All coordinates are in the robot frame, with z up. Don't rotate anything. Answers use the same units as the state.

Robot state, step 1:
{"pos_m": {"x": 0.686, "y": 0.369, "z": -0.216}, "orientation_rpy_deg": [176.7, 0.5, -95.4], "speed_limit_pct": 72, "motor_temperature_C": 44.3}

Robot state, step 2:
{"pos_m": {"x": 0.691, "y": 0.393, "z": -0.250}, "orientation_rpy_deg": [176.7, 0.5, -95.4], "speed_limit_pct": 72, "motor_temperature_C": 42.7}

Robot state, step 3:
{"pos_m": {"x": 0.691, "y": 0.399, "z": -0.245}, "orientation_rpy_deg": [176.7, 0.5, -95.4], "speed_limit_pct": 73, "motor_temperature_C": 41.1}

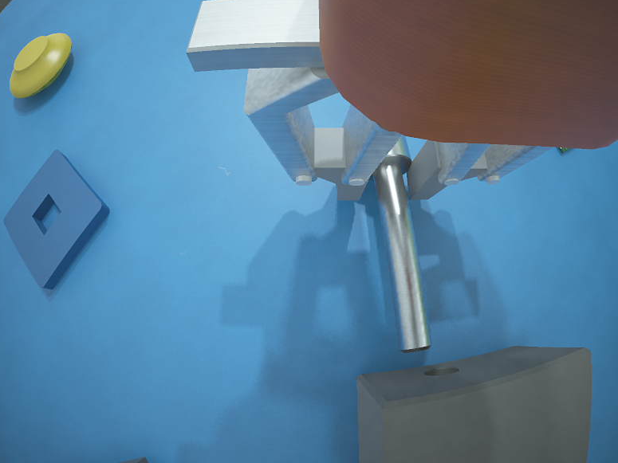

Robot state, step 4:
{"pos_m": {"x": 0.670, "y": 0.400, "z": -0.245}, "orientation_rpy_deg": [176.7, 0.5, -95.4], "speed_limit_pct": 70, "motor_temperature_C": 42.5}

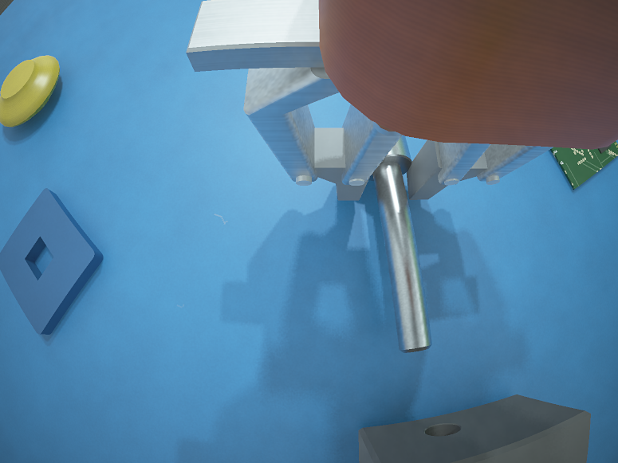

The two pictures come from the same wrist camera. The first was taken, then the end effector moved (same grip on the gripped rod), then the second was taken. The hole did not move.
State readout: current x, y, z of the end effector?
{"x": 0.670, "y": 0.400, "z": -0.245}
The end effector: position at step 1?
{"x": 0.686, "y": 0.369, "z": -0.216}
